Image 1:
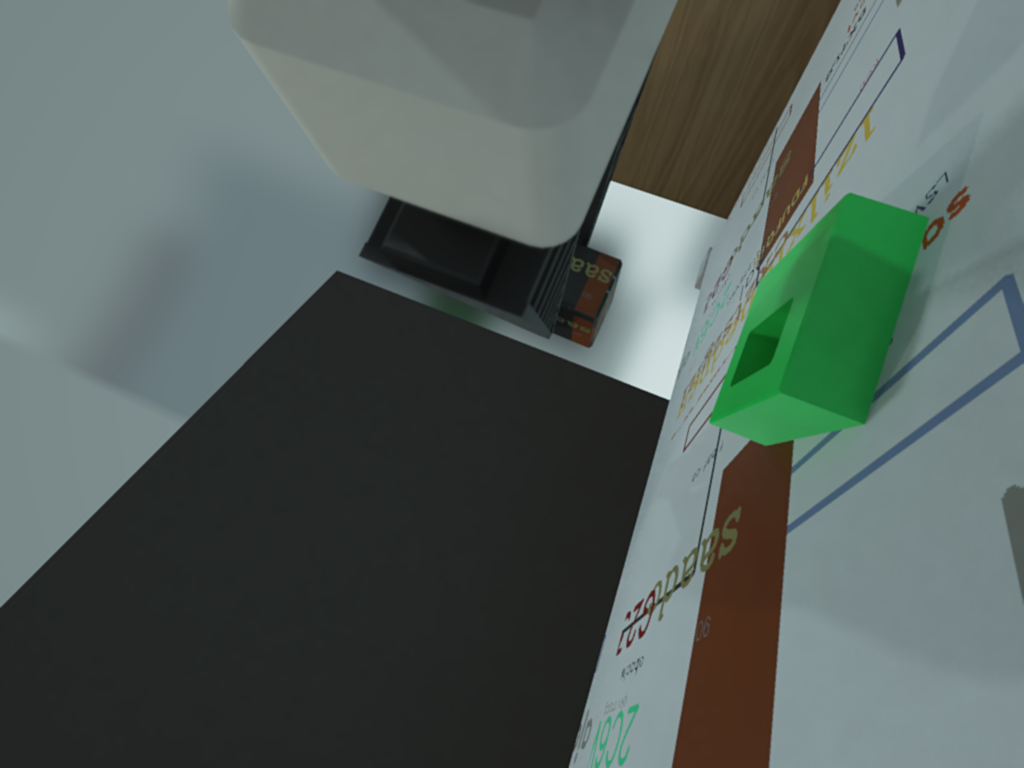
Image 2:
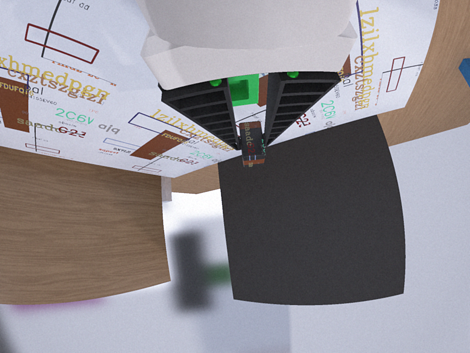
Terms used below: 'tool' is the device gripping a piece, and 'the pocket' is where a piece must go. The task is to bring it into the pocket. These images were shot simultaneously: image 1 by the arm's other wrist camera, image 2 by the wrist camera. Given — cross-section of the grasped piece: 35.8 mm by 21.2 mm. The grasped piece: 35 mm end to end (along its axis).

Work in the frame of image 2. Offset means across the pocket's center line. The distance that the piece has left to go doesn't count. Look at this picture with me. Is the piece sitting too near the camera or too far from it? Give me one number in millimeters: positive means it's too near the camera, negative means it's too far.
-4.3 mm
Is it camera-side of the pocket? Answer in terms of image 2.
No.
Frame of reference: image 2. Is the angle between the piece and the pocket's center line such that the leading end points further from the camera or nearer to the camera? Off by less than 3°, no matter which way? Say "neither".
neither
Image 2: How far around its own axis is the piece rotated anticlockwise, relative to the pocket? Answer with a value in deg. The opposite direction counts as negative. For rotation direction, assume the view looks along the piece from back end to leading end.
0
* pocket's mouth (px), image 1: (759, 346)
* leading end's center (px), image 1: (606, 308)
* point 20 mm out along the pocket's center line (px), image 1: (698, 323)
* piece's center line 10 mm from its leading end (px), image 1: (578, 297)
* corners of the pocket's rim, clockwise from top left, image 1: (749, 332), (795, 295), (771, 363), (729, 388)
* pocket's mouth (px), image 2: (239, 91)
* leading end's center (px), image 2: (249, 129)
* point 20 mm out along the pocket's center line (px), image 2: (241, 104)
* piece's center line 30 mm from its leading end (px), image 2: (253, 156)
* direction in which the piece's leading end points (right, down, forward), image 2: [-0.09, -0.97, 0.21]
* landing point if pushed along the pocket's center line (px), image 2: (243, 92)
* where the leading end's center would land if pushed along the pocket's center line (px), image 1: (749, 361)
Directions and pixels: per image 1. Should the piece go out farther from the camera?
No
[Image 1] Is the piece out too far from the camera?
Yes
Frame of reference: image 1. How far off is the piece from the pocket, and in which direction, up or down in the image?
5.7 mm down
